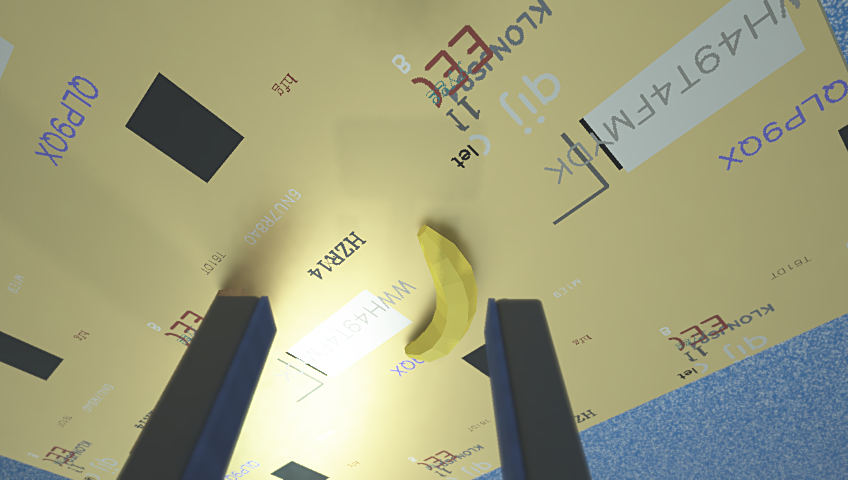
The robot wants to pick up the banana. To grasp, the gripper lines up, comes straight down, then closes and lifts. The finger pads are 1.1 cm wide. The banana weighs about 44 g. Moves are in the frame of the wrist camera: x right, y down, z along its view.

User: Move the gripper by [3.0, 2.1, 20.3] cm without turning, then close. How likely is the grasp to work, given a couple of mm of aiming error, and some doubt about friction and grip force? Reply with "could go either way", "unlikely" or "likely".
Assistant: likely

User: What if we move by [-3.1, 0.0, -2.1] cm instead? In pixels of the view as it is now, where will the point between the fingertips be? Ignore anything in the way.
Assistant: [183, 334]

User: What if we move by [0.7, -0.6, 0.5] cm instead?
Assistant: [412, 283]

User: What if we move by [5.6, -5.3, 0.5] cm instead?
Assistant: [629, 76]

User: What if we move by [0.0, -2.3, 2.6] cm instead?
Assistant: [388, 212]

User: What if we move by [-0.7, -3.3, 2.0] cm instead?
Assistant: [358, 176]

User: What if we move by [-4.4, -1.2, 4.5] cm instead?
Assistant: [255, 252]

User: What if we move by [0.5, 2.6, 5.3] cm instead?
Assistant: [409, 364]
